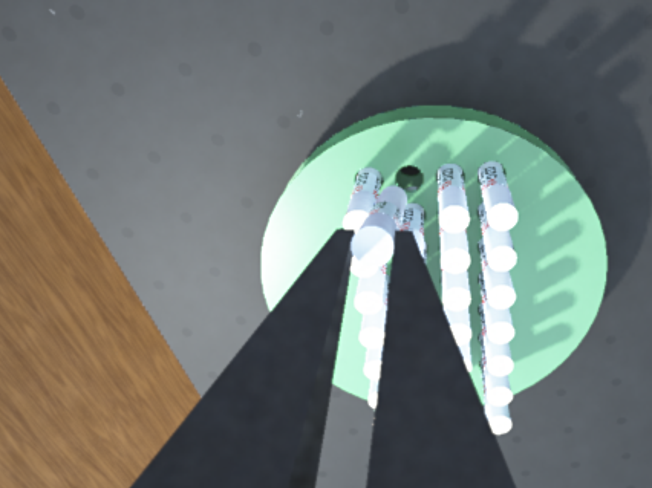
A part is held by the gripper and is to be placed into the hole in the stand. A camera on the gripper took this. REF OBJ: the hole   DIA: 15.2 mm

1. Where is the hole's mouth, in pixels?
(409, 179)
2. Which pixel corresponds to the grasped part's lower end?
(393, 199)
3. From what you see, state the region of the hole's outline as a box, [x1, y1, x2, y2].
[395, 165, 423, 192]
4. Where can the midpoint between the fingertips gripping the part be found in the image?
(375, 236)
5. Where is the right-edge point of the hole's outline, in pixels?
(423, 180)
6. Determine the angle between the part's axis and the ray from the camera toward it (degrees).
10°
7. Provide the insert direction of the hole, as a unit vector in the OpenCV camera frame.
[0.01, -0.49, 0.87]
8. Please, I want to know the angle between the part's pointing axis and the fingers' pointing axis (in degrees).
21°
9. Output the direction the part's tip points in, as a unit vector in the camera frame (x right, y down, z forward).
[0.02, -0.25, 0.97]
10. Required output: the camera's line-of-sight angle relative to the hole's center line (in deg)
22°
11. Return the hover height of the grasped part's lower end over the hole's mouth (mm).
35.9 mm
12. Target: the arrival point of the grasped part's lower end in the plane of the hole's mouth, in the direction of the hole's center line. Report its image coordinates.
(397, 171)
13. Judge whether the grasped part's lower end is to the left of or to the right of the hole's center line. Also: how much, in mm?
left, 7.0 mm
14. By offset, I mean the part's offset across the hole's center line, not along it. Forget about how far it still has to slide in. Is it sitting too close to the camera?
Yes
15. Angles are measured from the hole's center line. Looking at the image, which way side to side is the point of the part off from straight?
Right
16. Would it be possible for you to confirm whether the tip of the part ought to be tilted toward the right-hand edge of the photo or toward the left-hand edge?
It ought to be tilted toward the left-hand edge.
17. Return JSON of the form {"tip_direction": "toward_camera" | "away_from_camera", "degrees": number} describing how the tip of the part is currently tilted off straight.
{"tip_direction": "away_from_camera", "degrees": 15}
